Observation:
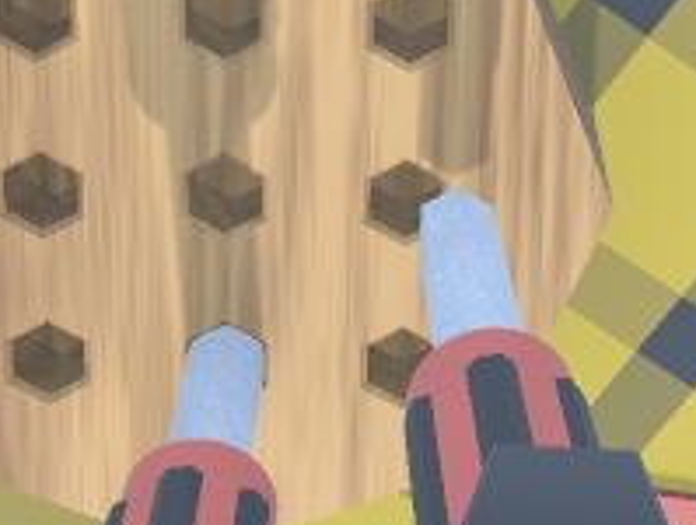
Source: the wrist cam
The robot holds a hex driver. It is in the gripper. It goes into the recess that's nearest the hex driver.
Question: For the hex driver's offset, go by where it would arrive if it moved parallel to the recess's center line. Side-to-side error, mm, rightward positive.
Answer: 5.6 mm
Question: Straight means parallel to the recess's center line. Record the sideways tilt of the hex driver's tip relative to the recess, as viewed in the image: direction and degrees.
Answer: Left, 4°
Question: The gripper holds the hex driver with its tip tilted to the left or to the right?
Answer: The tip is tilted to the left.
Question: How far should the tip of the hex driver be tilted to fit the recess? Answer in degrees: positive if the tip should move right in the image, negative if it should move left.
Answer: +4°
